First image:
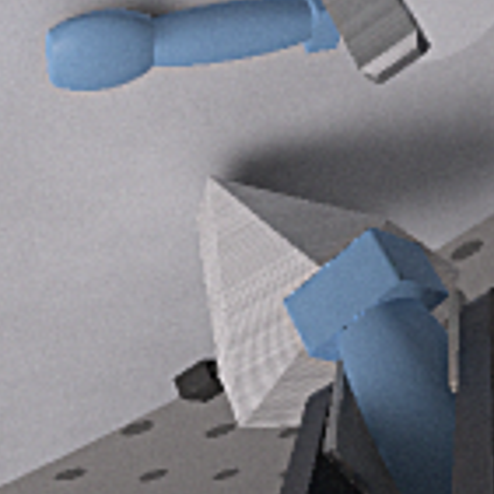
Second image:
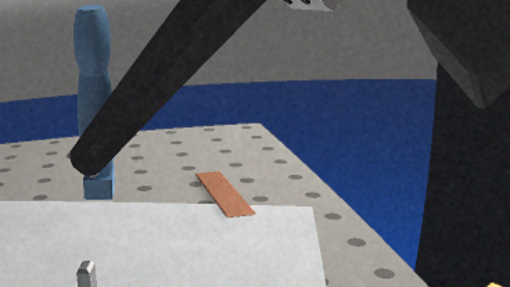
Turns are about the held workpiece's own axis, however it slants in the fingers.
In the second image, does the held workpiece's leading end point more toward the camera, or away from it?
away
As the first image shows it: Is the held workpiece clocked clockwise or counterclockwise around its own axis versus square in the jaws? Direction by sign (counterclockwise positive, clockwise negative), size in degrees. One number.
+4
